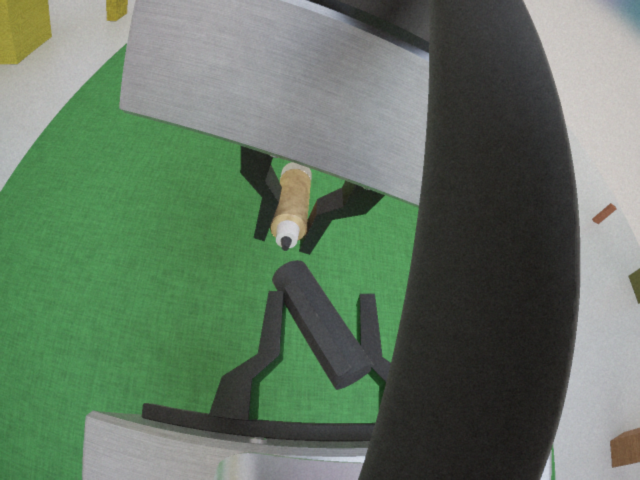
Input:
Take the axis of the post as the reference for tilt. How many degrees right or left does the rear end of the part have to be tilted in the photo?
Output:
31° left.
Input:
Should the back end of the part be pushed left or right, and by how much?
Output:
Left, 31°
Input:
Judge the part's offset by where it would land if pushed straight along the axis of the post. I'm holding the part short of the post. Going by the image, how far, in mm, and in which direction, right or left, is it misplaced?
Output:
3.0 mm, right
